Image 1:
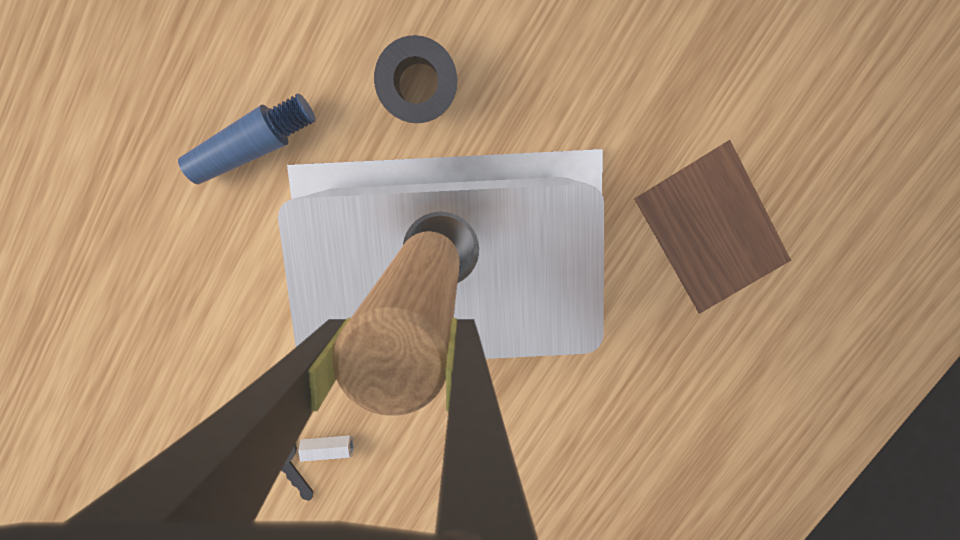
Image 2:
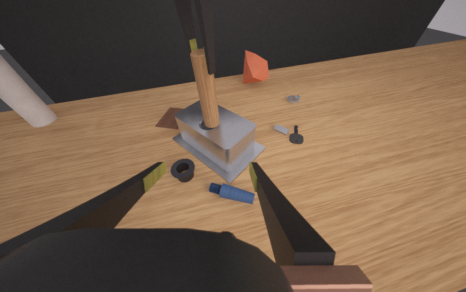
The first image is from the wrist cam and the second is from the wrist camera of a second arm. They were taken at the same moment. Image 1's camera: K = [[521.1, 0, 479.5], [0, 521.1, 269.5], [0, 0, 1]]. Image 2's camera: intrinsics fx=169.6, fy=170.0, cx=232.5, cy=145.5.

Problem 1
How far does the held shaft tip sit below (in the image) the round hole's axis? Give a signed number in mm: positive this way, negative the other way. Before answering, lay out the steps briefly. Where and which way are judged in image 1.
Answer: Tip at (429, 260), round hole at (441, 249)
Gap along the axis ≈ 0.2 mm
Pushed straight in, it lands at (429, 260)
Its miss has a component of 10.7 px down in the image
Scale that way ≈ 2.26 px/mm
Offset = 10.7 / 2.26 = 4.7 mm
Answer: 4.7
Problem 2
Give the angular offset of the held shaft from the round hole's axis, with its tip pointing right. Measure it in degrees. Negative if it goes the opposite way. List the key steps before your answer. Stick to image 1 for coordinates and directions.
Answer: Tip at (429, 260)
50 mm back along its center line: (418, 290)
If it were straight, that would be at (418, 291)
The difference has a component of 0.2 px right
At about 2.94 px/mm, that's 0.2 / 2.94 = 0.1 mm
Its back end leans asin(0.1 / 50) = 0° that way
Answer: 0
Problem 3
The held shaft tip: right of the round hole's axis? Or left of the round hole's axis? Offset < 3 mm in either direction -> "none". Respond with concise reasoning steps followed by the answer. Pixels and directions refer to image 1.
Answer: Tip at (429, 260), round hole at (441, 249)
Gap along the axis ≈ 0.2 mm
Pushed straight in, it lands at (429, 260)
Its miss has a component of 11.6 px left
Scale that way ≈ 2.31 px/mm
Offset = 11.6 / 2.31 = 5.0 mm
Answer: Left
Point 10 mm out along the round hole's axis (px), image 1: (439, 254)
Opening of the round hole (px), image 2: (208, 123)
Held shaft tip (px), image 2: (212, 123)
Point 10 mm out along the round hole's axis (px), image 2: (207, 119)
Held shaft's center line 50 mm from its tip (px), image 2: (208, 97)
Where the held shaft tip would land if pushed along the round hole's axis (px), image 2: (212, 123)
